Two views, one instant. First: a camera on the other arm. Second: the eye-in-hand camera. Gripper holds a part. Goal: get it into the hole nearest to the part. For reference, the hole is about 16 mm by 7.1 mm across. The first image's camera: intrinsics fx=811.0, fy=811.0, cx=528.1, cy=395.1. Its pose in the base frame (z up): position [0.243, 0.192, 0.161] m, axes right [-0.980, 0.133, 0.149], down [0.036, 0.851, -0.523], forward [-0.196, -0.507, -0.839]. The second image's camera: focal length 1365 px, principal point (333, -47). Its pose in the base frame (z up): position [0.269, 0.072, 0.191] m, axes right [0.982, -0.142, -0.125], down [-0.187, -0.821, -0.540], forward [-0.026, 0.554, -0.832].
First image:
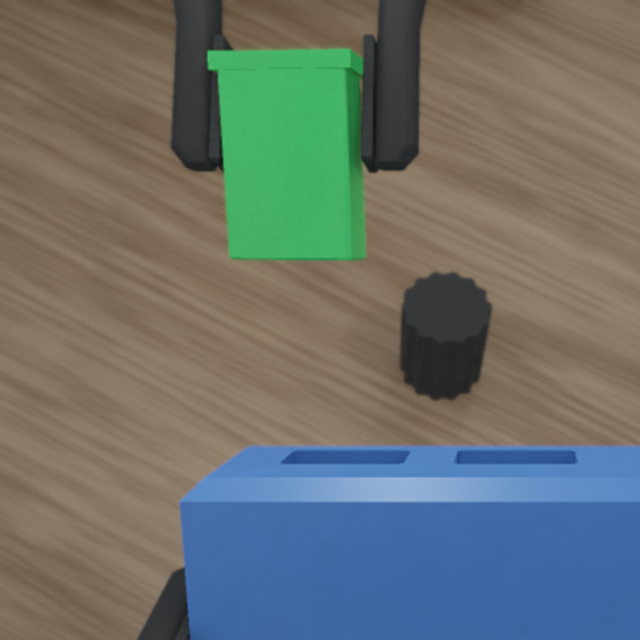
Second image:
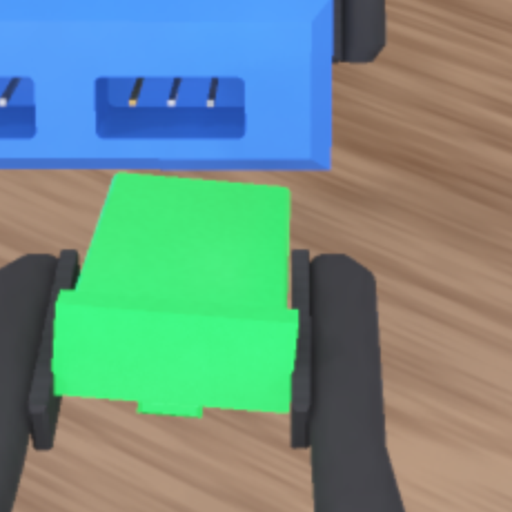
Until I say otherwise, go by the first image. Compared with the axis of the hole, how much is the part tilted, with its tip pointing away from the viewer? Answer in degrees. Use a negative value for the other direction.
0
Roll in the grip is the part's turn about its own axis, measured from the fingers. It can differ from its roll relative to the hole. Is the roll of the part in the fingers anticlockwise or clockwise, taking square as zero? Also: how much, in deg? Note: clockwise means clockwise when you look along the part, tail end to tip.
5 degrees clockwise
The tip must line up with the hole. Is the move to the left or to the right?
Right
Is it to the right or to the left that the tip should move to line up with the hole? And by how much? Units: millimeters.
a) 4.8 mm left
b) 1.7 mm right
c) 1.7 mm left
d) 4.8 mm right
d
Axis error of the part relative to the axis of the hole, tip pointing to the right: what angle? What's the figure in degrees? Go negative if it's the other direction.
0
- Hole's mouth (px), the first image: (347, 456)
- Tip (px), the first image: (299, 259)
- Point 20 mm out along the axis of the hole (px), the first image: (340, 304)
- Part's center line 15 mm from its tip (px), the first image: (293, 135)
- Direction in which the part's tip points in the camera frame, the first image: [0.00, 0.98, 0.19]
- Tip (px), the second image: (199, 213)
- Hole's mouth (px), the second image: (170, 108)
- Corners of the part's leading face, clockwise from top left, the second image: (113, 170), (291, 186), (284, 255), (109, 240)
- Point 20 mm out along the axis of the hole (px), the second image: (150, 186)
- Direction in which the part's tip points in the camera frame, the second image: [-0.02, -0.25, 0.97]
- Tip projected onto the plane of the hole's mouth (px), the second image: (217, 108)
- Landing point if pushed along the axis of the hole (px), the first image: (309, 456)
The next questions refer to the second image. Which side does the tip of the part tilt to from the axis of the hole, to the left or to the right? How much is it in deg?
0 degrees
